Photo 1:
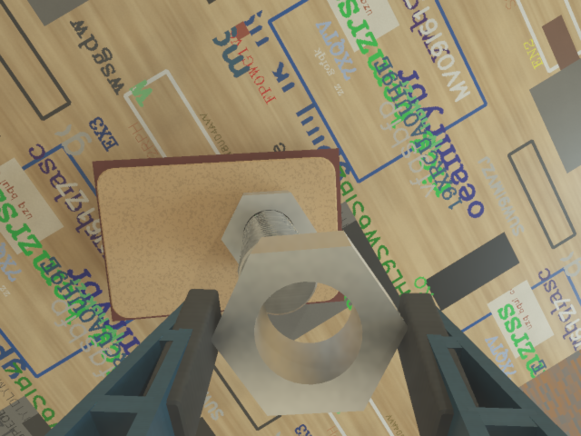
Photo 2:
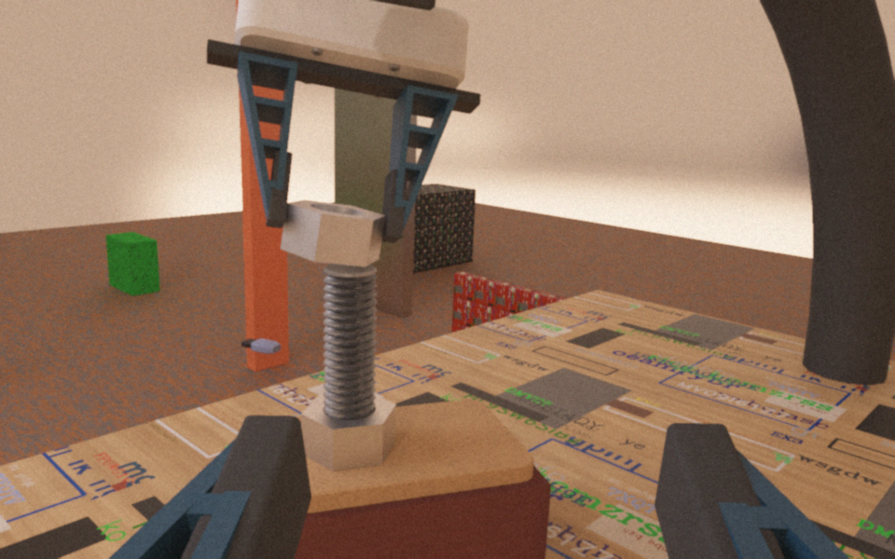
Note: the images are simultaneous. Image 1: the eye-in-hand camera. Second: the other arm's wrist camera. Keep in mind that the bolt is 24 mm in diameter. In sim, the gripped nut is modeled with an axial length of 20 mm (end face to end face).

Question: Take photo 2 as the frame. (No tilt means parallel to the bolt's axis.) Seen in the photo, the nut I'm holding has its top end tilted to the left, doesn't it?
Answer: No
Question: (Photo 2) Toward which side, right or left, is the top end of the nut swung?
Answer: right
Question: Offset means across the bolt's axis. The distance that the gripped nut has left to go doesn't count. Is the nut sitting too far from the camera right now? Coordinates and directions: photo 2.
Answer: Yes
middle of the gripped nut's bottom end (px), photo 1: (308, 301)
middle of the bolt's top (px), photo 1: (278, 277)
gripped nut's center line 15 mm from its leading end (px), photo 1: (308, 324)
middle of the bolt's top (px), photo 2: (350, 267)
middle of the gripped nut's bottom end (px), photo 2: (330, 254)
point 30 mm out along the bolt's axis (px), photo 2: (350, 199)
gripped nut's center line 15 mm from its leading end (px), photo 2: (335, 221)
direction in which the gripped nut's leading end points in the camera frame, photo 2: [-0.18, 0.96, 0.20]
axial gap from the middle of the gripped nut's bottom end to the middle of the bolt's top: 4.6 mm
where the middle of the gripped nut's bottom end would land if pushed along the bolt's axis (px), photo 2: (330, 264)
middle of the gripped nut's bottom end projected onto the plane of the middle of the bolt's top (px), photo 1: (306, 296)
